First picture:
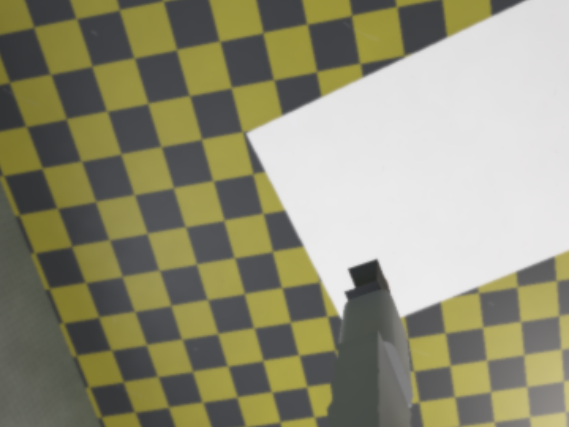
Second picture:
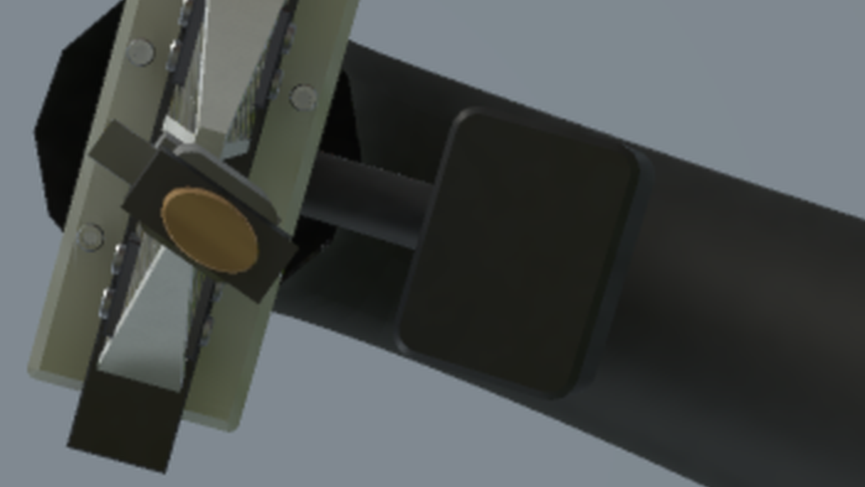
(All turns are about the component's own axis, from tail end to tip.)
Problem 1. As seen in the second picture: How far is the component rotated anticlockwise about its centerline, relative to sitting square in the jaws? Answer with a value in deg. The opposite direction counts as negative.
-20
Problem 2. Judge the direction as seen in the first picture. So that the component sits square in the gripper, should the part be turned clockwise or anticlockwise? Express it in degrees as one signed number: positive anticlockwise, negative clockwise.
-20
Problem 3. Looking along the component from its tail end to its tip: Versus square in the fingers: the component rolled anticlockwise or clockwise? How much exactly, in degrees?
20 degrees anticlockwise
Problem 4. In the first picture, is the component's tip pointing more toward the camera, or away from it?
away
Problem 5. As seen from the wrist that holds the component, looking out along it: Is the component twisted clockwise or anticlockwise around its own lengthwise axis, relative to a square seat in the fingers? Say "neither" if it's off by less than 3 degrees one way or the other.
anticlockwise
